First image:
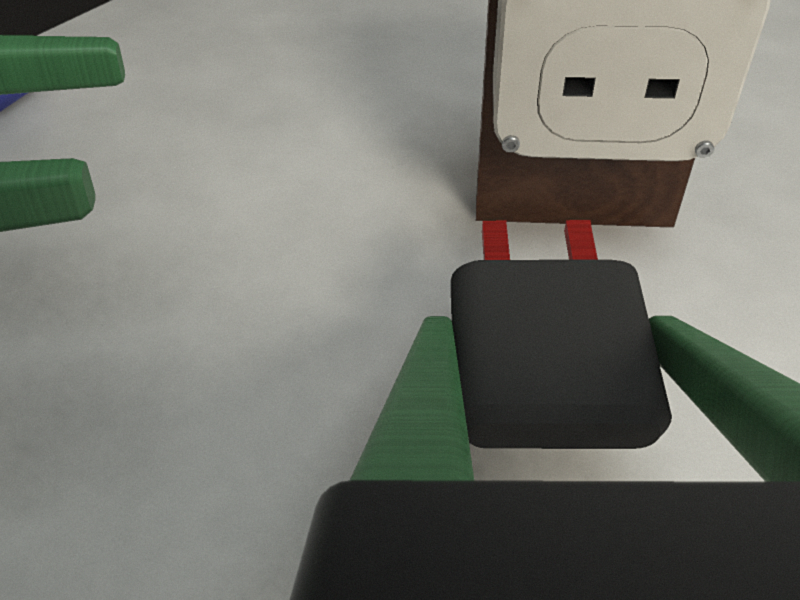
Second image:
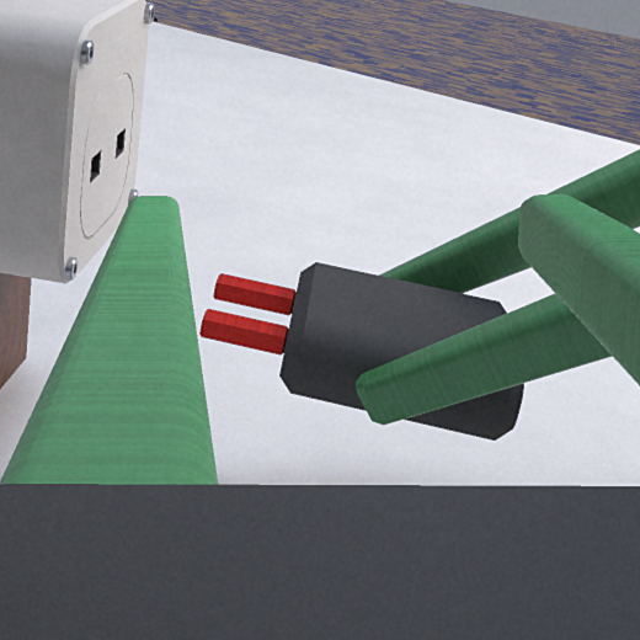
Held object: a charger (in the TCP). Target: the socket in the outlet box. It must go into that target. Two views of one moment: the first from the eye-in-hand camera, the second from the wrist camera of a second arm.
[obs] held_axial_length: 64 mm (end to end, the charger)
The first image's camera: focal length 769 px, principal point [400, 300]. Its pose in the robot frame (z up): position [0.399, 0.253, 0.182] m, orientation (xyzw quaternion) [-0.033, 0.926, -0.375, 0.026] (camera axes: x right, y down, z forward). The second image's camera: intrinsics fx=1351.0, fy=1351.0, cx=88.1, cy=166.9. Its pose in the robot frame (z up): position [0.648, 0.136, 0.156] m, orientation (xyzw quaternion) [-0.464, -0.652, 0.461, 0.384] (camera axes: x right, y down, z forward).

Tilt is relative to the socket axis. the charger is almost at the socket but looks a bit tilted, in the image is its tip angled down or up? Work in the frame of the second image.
its tip is angled up.
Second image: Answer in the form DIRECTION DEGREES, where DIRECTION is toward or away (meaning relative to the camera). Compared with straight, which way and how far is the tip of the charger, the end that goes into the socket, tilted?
toward 4.8
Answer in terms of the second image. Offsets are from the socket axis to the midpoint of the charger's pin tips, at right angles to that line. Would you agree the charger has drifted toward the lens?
Yes
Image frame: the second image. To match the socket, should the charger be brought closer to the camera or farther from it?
Farther
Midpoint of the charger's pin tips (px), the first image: [535, 224]
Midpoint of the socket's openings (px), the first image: [620, 87]
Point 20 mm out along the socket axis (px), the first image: [629, 129]
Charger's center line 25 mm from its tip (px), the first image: [544, 296]
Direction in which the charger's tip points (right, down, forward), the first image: [0.02, -0.77, 0.64]
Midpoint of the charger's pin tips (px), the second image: [209, 303]
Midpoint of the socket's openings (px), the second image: [108, 154]
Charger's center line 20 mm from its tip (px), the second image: [301, 323]
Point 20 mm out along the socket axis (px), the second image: [193, 167]
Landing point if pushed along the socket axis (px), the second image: [74, 280]
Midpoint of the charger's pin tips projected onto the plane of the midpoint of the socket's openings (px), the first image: [531, 157]
